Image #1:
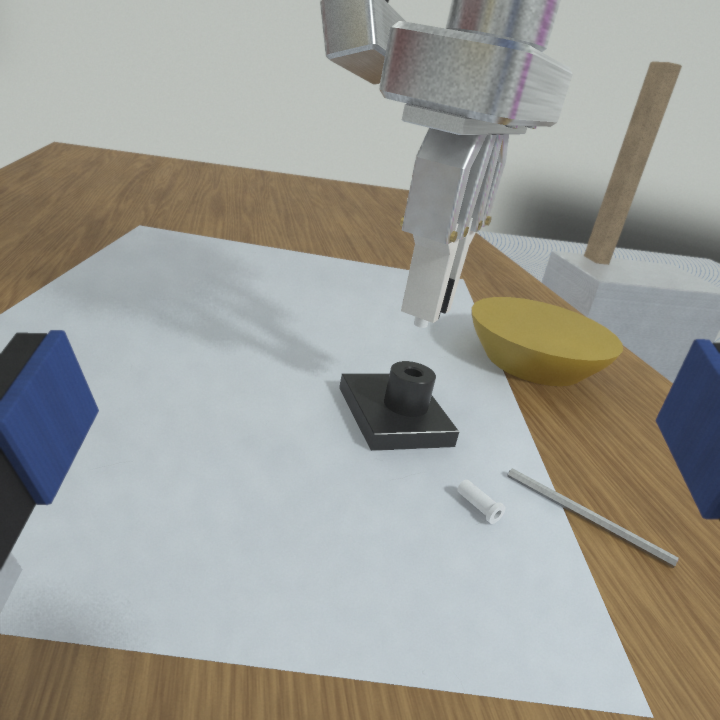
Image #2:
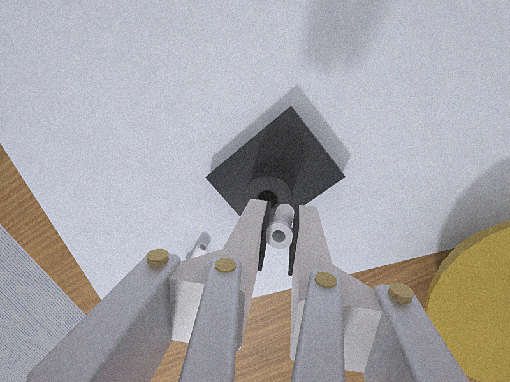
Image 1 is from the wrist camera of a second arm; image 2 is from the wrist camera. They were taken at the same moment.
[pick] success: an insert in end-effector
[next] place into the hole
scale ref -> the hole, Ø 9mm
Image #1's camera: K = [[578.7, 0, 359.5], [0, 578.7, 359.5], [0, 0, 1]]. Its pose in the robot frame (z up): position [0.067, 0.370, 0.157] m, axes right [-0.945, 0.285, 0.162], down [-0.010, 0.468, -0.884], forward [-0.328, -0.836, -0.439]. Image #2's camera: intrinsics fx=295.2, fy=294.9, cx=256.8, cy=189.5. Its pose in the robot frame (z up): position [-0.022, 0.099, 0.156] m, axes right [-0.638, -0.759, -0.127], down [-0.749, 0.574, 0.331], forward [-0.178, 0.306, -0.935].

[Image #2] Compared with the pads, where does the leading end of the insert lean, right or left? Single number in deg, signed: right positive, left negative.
4
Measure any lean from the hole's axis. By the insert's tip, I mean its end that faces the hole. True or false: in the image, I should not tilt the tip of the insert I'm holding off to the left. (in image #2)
False
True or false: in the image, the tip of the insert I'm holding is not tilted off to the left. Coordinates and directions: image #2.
True
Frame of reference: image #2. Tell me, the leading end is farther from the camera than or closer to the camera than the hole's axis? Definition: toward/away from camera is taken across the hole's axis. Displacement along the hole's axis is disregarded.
Closer
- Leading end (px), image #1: x=420, y=324
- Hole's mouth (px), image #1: x=413, y=371
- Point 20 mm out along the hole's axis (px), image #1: x=422, y=335
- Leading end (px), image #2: x=285, y=212
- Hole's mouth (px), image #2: x=267, y=200
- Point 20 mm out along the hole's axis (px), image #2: x=262, y=218
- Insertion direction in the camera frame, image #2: [0.13, -0.33, 0.94]
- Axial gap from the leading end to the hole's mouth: 2.2 cm
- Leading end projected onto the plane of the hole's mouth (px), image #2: x=286, y=193
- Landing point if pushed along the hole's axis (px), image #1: x=411, y=362
